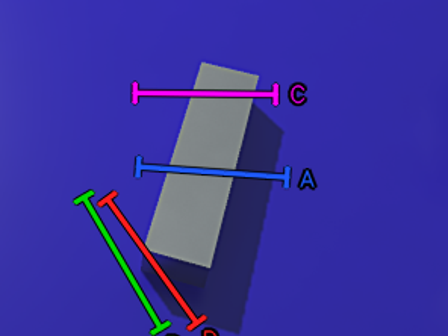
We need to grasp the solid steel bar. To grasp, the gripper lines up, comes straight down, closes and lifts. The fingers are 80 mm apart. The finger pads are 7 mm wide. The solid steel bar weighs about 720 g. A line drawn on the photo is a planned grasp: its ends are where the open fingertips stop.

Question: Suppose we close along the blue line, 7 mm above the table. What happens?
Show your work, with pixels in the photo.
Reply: Open fingertips: (138, 166) and (286, 177)
Way in: clear.
The fingers overlap it by 15 mm from their tips.
Width at the pads: 34 mm
Once gripped, the pads press on it about 10° from head-on.
Weight: about 720 g
Center of mass: (202, 167), 1 mm horizontally from the middle of where it's gripped
The pads can hold that.
Answer: It's held firmly, and lifts cleanly.
